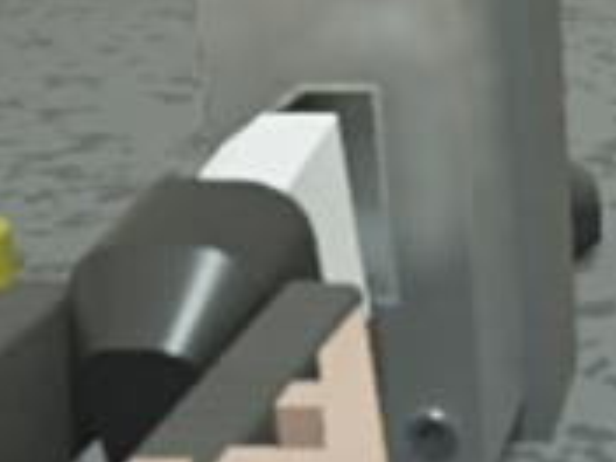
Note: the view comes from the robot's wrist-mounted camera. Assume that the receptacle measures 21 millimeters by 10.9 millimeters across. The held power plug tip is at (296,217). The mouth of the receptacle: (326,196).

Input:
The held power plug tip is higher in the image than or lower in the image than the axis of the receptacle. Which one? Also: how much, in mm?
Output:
higher, 1.1 mm
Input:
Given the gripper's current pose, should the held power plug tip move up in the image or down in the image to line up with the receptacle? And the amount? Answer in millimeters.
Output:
down, 1.1 mm
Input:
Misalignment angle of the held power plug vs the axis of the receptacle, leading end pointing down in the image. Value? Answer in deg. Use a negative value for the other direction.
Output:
-10.4
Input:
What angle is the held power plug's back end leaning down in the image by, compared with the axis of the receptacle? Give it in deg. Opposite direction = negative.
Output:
10.4
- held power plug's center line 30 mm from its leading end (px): (164,418)
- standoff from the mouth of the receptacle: 9.4 mm
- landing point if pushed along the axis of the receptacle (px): (328,185)
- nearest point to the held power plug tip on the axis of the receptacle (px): (294,228)
